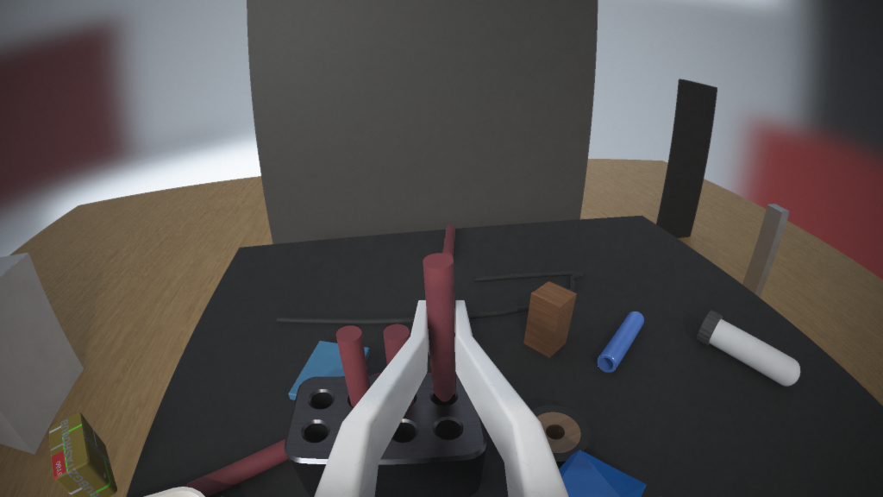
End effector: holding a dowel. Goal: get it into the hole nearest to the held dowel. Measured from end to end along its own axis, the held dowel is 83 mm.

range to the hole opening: 20.8 cm
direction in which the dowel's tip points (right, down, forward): [0.04, 0.87, 0.48]
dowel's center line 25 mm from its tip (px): [443, 365]
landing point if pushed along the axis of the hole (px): [444, 398]
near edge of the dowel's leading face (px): [444, 401]
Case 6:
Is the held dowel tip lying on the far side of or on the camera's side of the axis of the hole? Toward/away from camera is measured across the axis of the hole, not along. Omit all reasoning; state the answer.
camera's side
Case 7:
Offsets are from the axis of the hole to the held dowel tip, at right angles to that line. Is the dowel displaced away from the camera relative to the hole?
No
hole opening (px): [444, 395]
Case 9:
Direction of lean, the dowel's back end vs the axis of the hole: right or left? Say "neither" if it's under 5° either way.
neither
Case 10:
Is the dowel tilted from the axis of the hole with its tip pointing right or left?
right
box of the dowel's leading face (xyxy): [439, 393, 450, 401]
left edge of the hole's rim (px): [432, 395]
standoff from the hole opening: 0.9 mm
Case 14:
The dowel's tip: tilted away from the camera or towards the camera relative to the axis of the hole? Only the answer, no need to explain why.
away
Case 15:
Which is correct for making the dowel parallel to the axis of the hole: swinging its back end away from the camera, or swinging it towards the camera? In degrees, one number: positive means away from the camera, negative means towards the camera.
2
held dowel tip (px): [444, 397]
